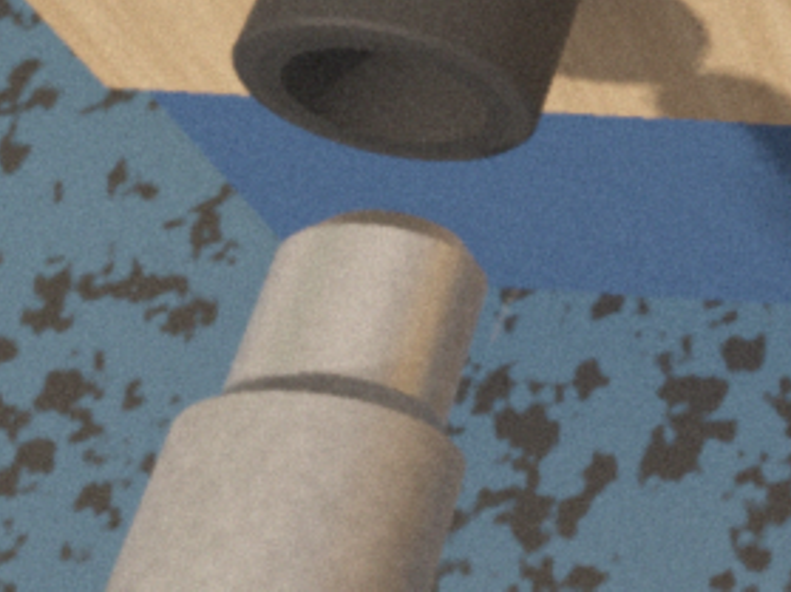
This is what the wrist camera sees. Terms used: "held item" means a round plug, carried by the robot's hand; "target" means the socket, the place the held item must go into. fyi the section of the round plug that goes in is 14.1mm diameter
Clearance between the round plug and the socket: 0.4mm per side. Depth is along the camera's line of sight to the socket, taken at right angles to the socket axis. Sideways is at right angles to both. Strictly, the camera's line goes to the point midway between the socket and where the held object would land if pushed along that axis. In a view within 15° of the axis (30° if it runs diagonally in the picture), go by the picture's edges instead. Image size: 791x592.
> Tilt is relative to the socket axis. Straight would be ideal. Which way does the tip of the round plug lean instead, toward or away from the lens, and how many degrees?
Away from the lens, 4.8°
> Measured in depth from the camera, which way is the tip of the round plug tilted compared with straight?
Away from the camera
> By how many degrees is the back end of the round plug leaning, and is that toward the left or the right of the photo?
1.6°, toward the right.
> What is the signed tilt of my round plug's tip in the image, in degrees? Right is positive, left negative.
-1.6°
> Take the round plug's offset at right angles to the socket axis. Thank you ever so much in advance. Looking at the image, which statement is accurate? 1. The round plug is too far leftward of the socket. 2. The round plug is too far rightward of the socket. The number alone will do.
2
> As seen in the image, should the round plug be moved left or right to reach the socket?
Left
